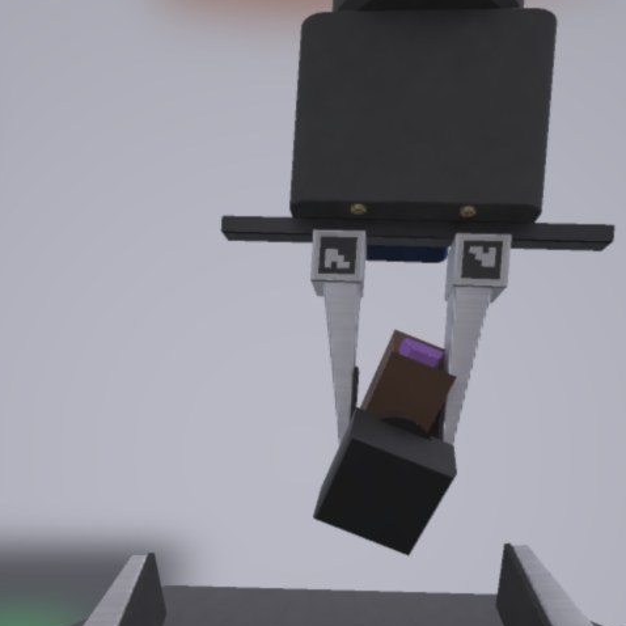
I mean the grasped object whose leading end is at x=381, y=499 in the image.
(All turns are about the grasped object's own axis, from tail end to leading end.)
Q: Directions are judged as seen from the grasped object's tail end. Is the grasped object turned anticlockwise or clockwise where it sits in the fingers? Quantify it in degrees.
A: Anticlockwise, 19°

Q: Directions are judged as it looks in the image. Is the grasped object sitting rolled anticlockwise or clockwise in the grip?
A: Clockwise

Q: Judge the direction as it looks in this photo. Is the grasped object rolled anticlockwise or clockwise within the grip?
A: Clockwise
